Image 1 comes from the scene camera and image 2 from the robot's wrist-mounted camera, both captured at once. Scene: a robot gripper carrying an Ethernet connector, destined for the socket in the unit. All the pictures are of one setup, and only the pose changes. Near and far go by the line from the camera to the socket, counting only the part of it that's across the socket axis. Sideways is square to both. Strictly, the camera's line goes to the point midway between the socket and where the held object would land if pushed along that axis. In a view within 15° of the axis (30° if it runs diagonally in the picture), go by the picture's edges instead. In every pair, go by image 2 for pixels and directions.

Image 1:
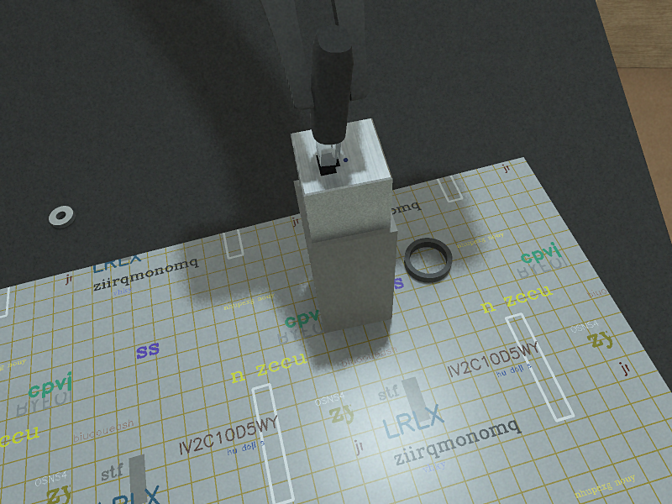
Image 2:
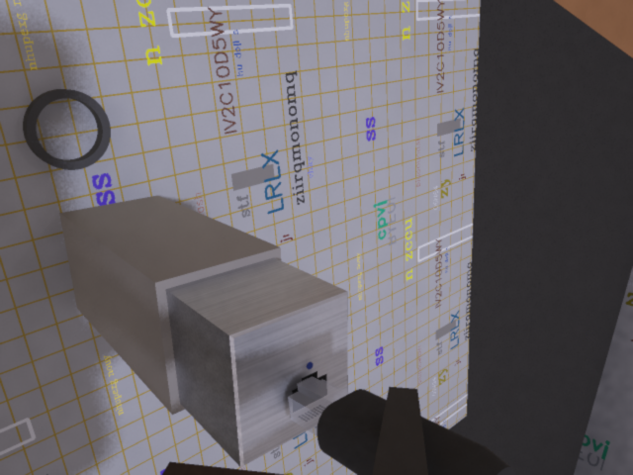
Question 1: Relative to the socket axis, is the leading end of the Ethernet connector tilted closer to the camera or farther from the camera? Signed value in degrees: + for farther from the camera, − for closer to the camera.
+6

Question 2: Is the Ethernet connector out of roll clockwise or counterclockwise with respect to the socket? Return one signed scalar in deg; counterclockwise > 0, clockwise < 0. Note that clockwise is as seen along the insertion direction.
0

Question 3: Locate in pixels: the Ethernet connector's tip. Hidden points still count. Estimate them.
[306, 398]

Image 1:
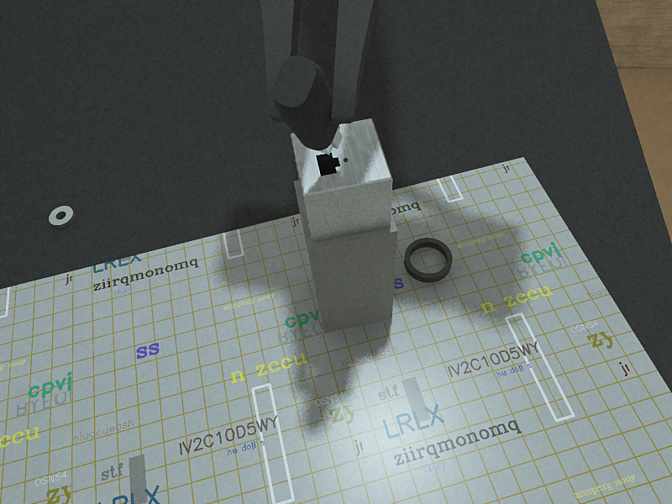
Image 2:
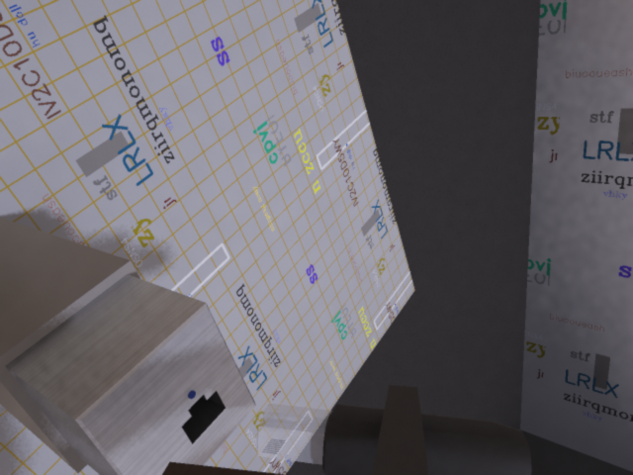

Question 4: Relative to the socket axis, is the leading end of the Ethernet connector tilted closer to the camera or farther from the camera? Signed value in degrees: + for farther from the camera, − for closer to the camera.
-21

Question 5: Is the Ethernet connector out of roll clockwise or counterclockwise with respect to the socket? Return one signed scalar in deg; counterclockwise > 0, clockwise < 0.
-36

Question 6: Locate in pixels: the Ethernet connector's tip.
[265, 430]

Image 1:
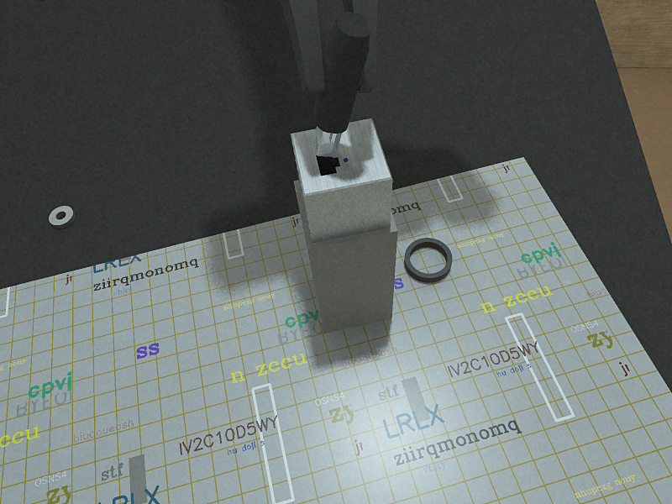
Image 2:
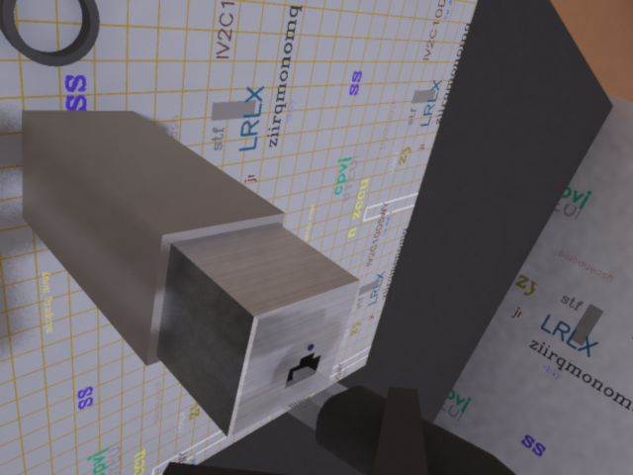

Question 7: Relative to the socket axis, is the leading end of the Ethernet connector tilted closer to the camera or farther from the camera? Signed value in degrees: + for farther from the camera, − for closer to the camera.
+13

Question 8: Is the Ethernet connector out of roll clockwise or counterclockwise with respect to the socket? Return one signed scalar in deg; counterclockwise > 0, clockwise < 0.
-3

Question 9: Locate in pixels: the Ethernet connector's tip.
[298, 388]

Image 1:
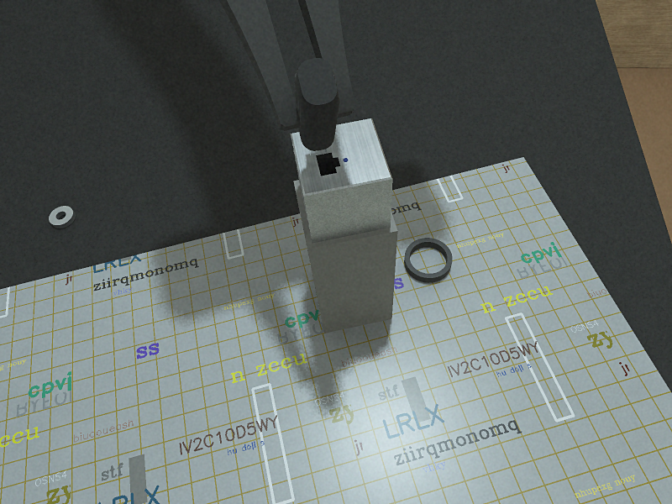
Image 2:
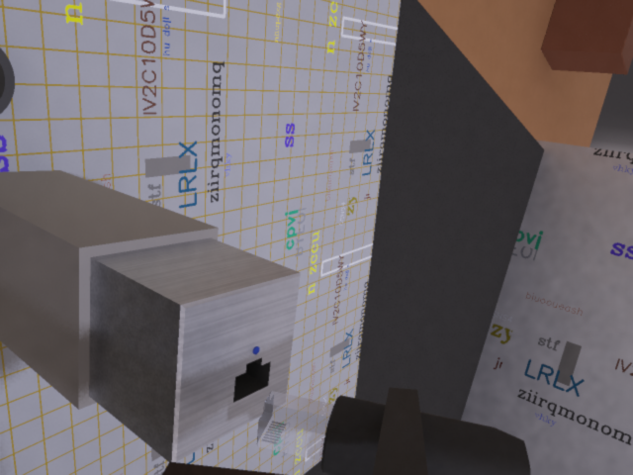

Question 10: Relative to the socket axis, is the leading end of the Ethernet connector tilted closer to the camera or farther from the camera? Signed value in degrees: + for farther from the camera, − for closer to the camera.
-20

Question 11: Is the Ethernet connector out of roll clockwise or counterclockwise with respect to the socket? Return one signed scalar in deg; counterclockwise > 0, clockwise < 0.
+2

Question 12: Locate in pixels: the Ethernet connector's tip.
[265, 417]

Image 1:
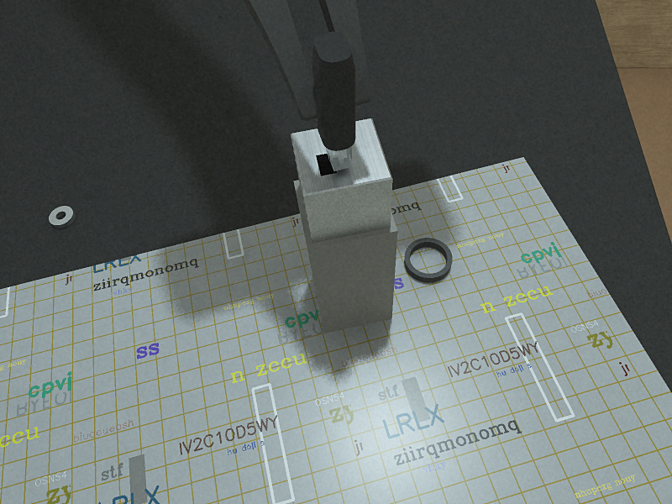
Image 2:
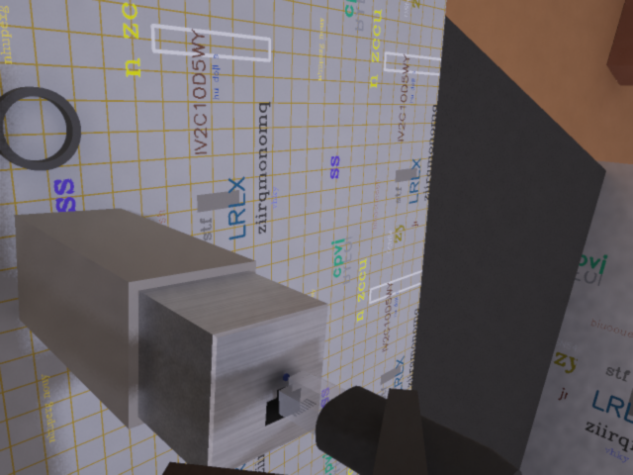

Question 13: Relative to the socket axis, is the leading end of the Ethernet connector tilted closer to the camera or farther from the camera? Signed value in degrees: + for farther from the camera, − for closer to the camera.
-1

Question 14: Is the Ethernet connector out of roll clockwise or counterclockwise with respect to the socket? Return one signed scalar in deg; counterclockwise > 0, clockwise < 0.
+6

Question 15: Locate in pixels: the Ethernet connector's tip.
[295, 392]

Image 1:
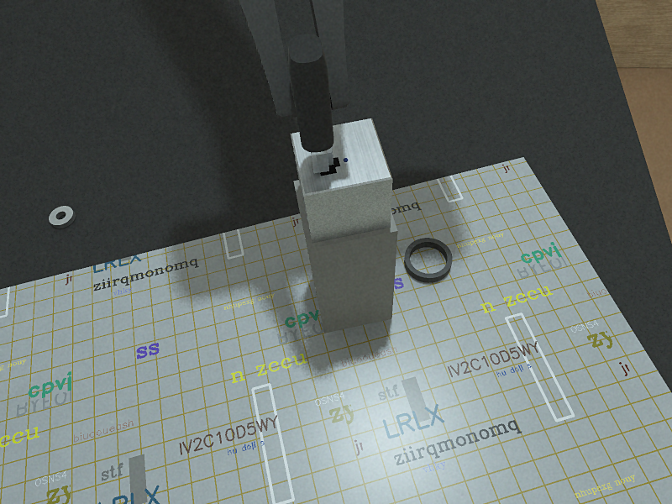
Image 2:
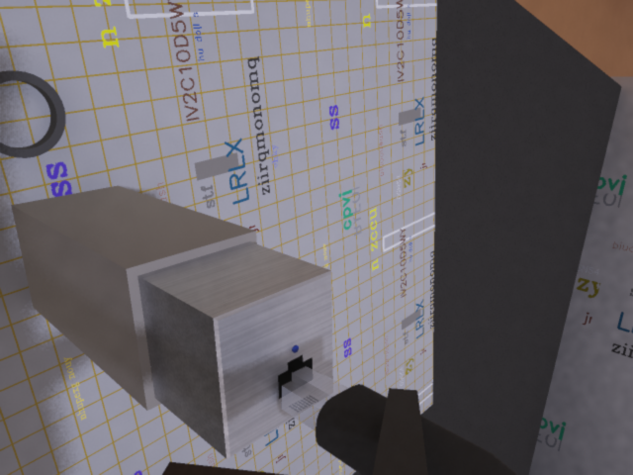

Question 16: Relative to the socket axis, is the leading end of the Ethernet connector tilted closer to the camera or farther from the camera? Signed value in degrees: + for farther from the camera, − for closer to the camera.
0

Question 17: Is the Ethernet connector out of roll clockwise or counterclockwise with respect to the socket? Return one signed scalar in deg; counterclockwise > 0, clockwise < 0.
-4

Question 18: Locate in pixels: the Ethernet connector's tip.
[298, 388]
